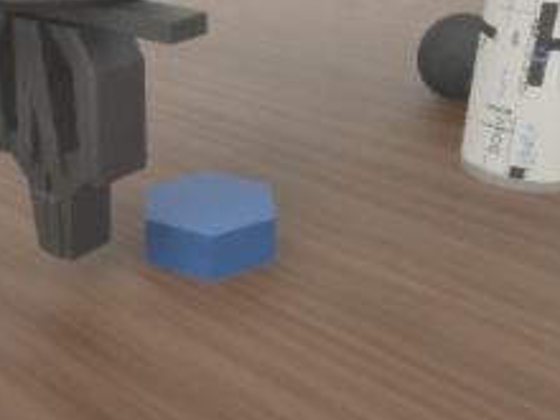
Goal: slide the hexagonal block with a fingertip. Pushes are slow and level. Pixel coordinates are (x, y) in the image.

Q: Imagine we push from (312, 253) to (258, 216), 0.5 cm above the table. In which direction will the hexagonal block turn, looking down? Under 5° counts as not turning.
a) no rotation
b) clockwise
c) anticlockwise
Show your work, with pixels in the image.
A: In the image, it goes mostly left.
The center of mass is at (209, 223). Projected to the push's height, it's at (209, 231).
The push's line passes above the center of mass.
Pushing left, above the center of mass, turns it counterclockwise.
Answer: c
